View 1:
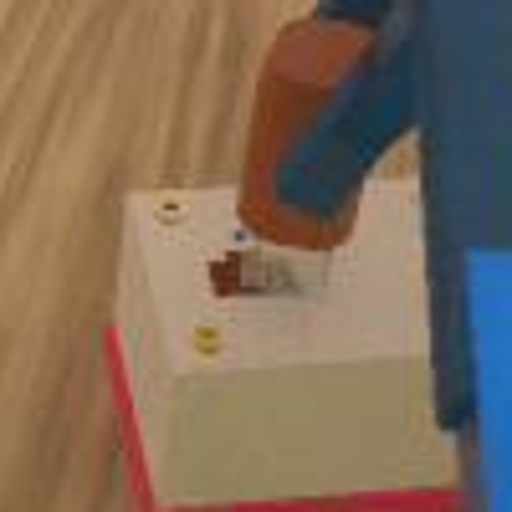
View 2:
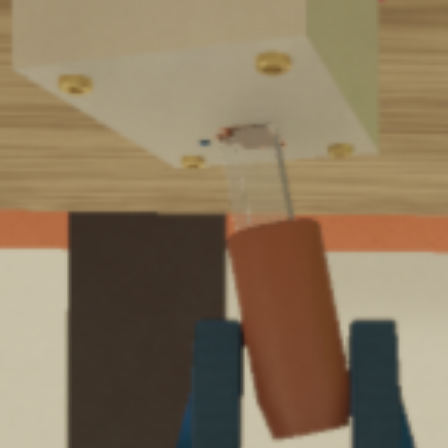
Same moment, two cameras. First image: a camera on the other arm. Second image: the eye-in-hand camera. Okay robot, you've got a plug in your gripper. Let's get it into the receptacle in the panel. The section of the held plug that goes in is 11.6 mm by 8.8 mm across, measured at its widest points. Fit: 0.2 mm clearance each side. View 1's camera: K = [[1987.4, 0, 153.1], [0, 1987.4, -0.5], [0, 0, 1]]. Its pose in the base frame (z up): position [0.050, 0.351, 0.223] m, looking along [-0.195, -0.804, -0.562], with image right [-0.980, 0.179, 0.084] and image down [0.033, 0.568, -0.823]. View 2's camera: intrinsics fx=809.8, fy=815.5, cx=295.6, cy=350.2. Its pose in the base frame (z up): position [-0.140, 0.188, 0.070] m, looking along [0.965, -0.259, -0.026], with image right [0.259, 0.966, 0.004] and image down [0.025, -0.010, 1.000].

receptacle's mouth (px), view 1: x=251, y=277
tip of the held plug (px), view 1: x=282, y=275
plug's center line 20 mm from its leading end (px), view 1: x=301, y=185
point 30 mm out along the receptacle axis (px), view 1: x=276, y=110
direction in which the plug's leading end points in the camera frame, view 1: [-0.08, 0.70, 0.70]
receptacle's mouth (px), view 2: x=254, y=137
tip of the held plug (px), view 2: x=254, y=137
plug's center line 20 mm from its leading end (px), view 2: x=278, y=264
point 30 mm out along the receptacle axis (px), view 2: x=254, y=325
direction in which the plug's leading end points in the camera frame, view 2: [-0.19, -0.98, 0.04]
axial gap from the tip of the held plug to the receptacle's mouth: 1.2 mm
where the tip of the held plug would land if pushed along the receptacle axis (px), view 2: x=254, y=129
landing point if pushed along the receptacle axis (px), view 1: x=281, y=281
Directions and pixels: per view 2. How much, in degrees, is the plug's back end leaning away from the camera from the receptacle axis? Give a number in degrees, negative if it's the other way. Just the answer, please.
-1
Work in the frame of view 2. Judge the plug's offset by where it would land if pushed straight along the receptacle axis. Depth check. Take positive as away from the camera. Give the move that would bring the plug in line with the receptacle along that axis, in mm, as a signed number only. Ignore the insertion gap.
+4.3
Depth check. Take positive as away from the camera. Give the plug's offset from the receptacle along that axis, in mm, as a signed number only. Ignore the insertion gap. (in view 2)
-4.3
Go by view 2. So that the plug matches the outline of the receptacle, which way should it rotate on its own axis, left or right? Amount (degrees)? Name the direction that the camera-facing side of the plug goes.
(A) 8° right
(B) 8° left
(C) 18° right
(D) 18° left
D
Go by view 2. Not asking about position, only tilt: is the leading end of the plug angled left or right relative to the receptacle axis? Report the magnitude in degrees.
11° left
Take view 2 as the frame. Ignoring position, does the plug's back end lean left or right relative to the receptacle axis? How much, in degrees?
11° right
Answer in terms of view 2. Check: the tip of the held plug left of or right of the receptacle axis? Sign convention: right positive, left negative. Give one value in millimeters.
0.0
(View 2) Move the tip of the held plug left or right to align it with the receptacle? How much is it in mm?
0.0 mm
